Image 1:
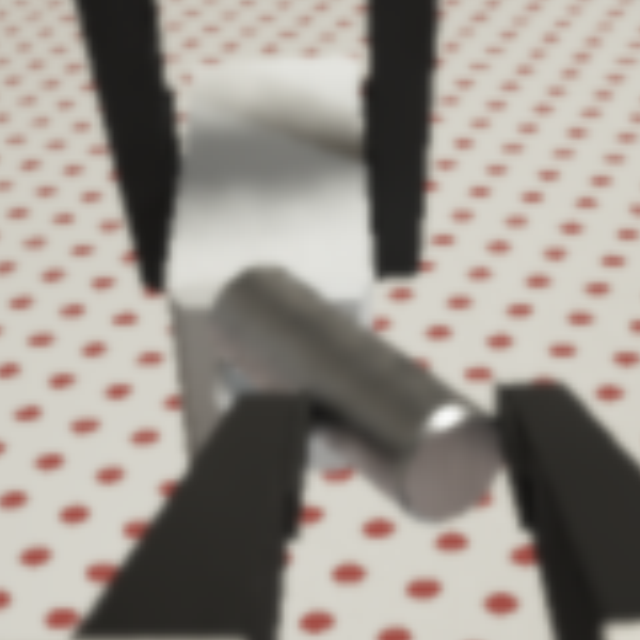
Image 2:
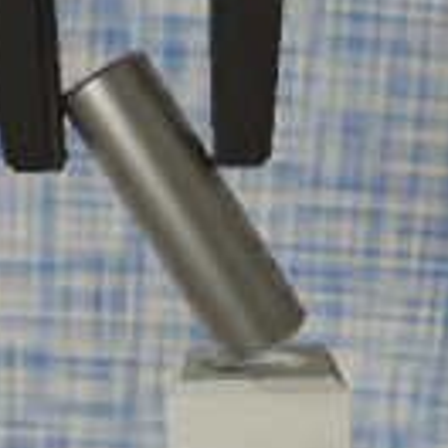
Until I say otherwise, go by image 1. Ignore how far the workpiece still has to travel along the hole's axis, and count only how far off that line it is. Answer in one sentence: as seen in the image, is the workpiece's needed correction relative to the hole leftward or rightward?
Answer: Its needed correction is rightward.

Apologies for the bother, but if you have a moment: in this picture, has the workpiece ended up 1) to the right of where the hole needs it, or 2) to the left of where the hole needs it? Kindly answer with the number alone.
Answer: 2

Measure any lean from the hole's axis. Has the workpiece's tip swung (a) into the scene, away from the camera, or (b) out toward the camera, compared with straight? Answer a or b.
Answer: a

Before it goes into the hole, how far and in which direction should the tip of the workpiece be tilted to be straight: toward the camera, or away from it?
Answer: 9° toward the camera

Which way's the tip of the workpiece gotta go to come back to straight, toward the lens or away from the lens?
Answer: Toward

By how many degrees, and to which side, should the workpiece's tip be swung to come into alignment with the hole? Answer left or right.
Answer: 29 degrees, right

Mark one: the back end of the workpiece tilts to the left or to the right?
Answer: right

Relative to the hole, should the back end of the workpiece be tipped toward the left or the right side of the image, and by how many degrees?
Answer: Toward the left side, 29 degrees

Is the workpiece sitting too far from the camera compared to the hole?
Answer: No
